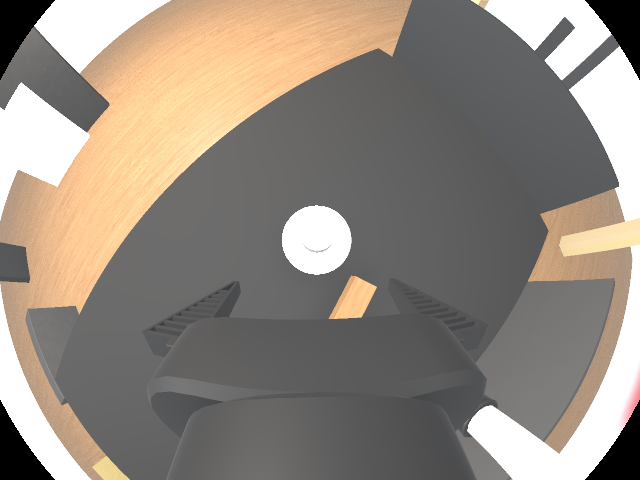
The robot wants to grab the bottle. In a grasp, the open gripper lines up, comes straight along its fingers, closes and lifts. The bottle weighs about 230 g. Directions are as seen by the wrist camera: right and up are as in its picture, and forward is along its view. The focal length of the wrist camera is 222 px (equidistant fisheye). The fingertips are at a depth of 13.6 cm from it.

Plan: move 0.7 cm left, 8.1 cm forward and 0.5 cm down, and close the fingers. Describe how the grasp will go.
A finger catches its edge, and pushes it aside.
